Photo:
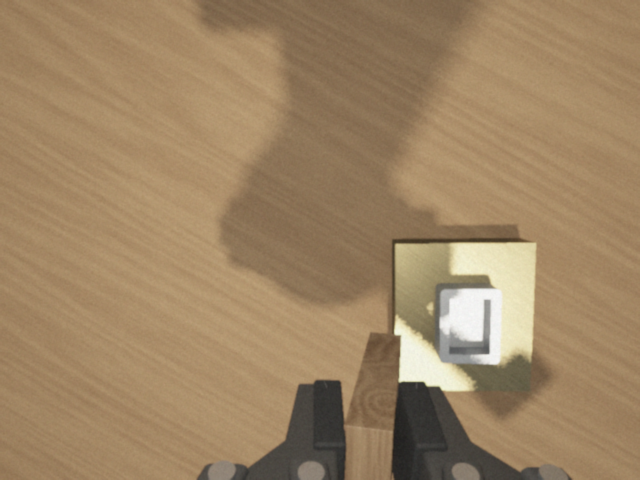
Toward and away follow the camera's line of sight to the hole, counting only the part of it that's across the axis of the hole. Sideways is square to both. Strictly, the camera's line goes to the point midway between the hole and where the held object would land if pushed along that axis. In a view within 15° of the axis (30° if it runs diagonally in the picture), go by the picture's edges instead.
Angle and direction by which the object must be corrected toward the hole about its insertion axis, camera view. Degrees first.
2° counterclockwise
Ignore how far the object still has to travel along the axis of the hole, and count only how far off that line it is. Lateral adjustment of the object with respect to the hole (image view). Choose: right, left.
Right
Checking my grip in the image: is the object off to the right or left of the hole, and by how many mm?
Left, 29.6 mm
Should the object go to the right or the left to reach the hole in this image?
The right
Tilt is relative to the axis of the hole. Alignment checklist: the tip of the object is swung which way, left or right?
right
